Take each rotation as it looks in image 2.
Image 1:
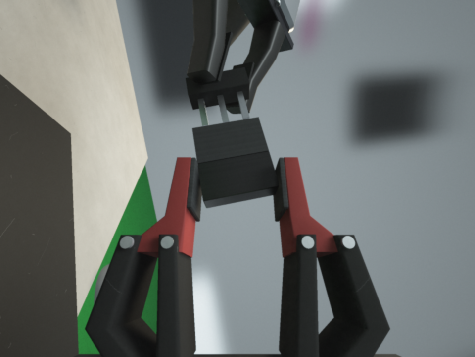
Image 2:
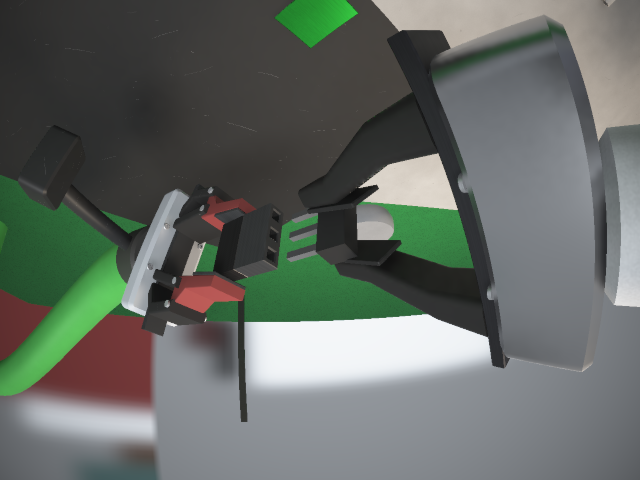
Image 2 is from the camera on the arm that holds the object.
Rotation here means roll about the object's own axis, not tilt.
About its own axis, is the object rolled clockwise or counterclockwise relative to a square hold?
Counterclockwise
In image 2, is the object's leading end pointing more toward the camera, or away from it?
Away
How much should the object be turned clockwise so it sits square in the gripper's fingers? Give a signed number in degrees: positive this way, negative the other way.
31
